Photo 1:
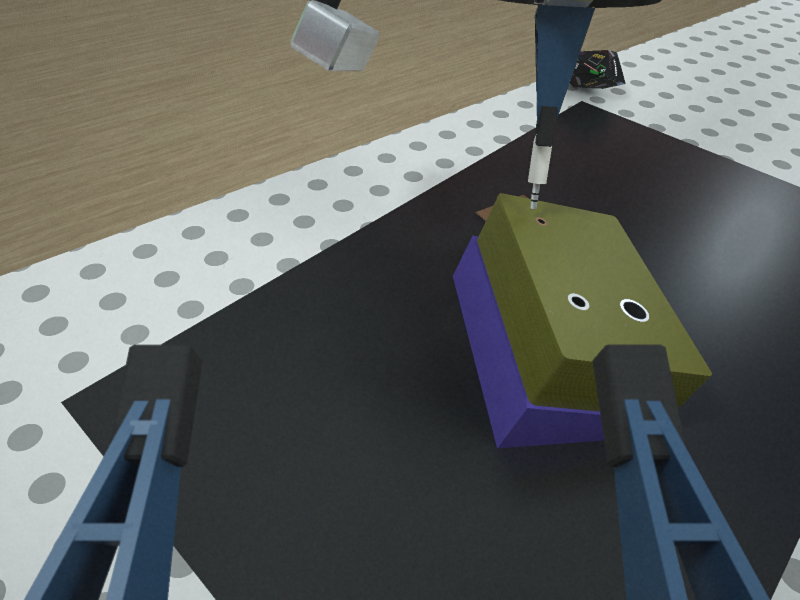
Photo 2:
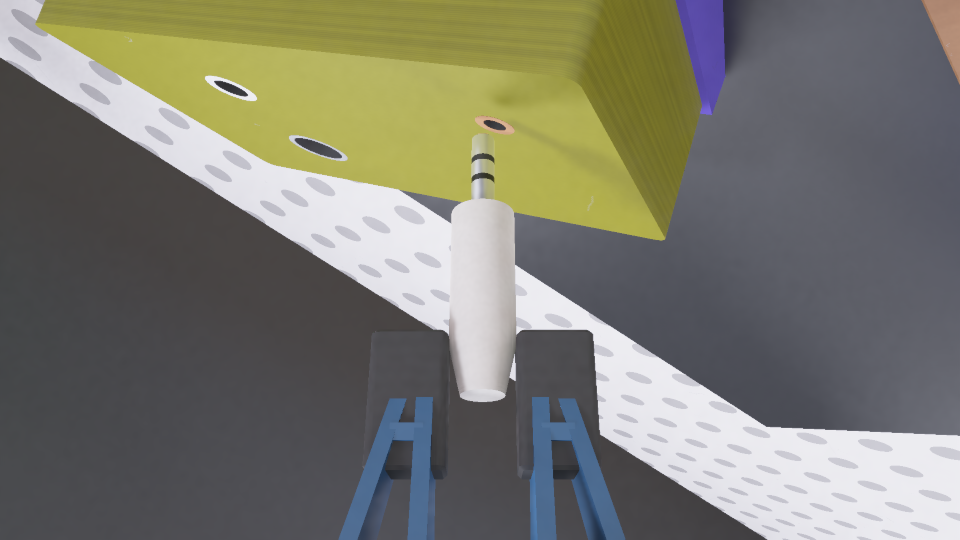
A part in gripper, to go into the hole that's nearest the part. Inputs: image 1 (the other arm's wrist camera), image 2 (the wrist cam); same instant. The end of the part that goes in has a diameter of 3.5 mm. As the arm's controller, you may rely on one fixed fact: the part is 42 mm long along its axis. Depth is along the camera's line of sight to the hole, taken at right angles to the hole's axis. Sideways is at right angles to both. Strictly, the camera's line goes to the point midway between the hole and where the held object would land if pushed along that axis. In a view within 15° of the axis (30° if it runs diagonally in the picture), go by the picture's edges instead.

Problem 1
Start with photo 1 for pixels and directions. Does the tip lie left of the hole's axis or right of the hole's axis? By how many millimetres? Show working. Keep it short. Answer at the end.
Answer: Tip at [532, 209], hole at [541, 221]
Gap along the axis ≈ 4.9 mm
Pushed straight in, it lands at [528, 216]
Its miss has a component of 13.3 px left
Scale that way ≈ 1.92 px/mm
Offset = 13.3 / 1.92 = 6.9 mm
Answer: 6.9 mm left

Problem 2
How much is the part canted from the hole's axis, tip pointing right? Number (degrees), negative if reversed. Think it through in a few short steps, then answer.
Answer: Tip at [532, 209]
30 mm back along its center line: [541, 150]
If it were straight, that would be at [559, 159]
The difference has a component of 20.4 px left
At about 2.03 px/mm, that's 20.4 / 2.03 = 10.0 mm
Its rear end leans asin(10.0 / 30) = 19° that way, so its tip points right
Answer: +19

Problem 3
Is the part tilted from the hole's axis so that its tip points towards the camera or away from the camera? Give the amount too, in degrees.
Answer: 15° towards

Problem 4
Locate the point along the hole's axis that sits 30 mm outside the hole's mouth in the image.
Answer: [568, 173]

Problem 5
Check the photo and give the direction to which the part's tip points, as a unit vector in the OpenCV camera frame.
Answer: [-0.07, 0.93, 0.37]

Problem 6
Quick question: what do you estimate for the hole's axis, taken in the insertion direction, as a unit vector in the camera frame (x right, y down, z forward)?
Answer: [-0.29, 0.71, 0.65]

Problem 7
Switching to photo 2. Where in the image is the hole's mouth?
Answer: [494, 125]

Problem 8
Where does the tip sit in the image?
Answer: [483, 137]

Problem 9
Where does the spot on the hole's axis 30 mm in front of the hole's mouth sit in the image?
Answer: [440, 295]

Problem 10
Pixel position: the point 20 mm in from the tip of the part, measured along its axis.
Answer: [482, 250]

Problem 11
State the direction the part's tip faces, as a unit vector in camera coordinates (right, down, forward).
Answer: [0.00, -0.90, 0.43]

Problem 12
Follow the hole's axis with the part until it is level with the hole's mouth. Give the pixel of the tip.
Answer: [492, 108]
